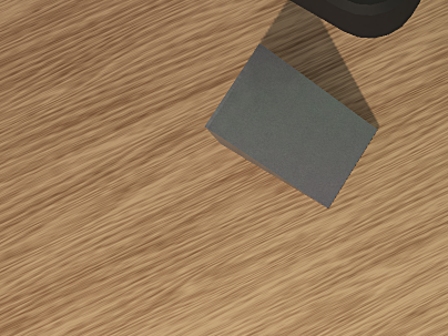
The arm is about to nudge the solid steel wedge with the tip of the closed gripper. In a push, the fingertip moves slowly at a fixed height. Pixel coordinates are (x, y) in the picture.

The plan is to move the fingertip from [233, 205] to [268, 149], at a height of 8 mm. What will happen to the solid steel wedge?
It slides along with almost no turn.
